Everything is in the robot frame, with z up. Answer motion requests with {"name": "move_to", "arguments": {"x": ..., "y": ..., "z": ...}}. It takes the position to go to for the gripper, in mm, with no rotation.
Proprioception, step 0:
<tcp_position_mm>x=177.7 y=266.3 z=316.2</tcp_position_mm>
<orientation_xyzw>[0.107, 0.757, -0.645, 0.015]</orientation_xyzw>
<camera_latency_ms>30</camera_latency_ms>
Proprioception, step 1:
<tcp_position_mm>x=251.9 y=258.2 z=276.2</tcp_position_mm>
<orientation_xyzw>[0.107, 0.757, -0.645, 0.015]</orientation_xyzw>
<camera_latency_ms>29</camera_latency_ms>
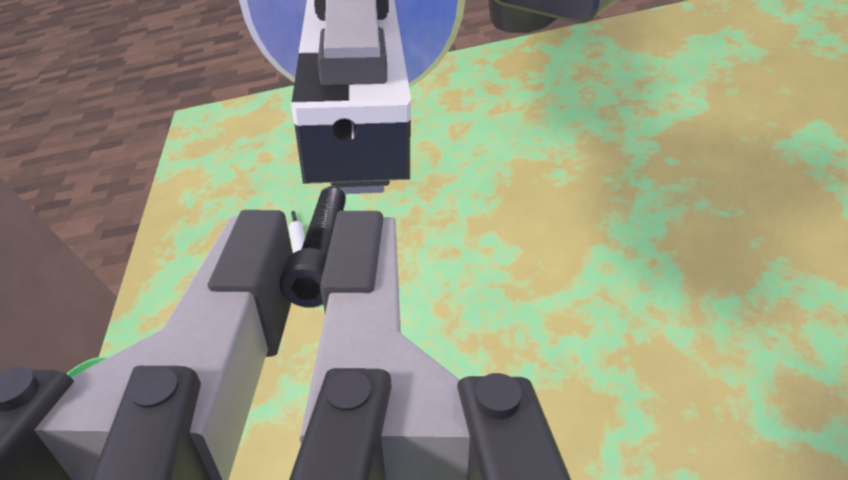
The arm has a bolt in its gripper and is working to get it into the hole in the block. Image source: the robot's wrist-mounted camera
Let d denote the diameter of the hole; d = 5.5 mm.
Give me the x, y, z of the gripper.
x=251.9 y=258.2 z=276.2
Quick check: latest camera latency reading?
29 ms
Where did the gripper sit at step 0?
x=177.7 y=266.3 z=316.2
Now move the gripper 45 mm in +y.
{"name": "move_to", "arguments": {"x": 251.9, "y": 303.2, "z": 276.2}}
